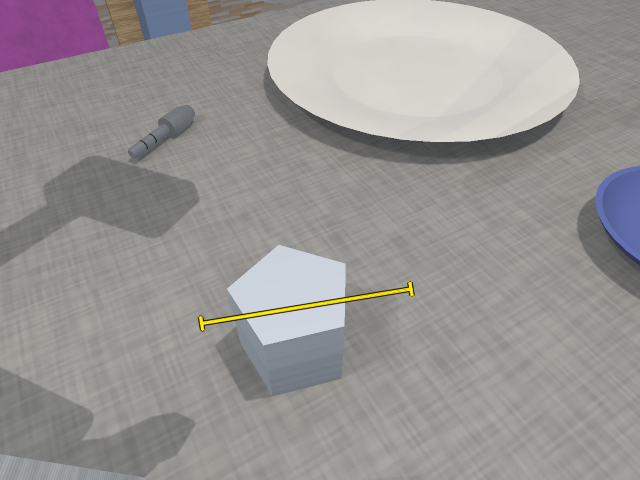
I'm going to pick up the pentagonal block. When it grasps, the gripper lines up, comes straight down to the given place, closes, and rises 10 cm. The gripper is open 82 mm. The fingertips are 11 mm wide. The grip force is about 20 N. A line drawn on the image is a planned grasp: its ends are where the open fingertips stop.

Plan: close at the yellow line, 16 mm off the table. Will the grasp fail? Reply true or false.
false
